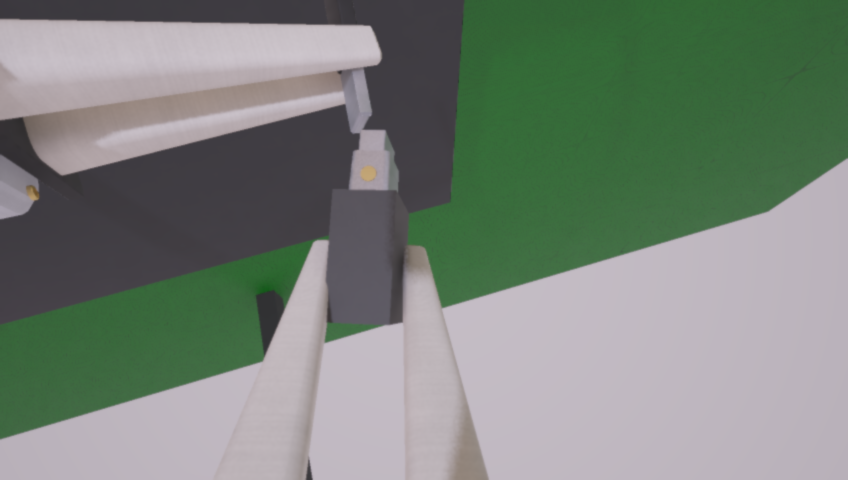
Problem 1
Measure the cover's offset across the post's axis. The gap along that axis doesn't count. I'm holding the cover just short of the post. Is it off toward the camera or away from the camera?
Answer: It's off toward the camera.
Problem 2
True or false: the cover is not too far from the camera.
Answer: True
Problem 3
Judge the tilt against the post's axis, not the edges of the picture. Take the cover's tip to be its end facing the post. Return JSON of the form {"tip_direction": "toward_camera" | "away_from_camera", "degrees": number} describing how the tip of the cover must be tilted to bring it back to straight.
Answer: {"tip_direction": "toward_camera", "degrees": 2}
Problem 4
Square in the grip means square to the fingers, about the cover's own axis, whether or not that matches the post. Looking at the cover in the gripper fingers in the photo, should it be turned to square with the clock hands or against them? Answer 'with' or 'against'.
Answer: with
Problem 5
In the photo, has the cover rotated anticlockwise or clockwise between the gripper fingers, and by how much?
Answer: It has rotated 12° anticlockwise between the fingers.
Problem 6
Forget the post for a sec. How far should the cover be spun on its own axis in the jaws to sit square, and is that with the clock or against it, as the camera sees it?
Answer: 12 degrees with the clock
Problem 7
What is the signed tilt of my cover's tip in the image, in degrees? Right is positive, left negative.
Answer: 14°
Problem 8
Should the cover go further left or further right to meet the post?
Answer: left
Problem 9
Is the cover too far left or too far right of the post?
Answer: right
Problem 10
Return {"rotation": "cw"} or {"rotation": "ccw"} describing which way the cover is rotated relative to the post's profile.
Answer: {"rotation": "ccw"}
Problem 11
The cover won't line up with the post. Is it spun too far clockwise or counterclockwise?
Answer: It's spun 26° too far counterclockwise.
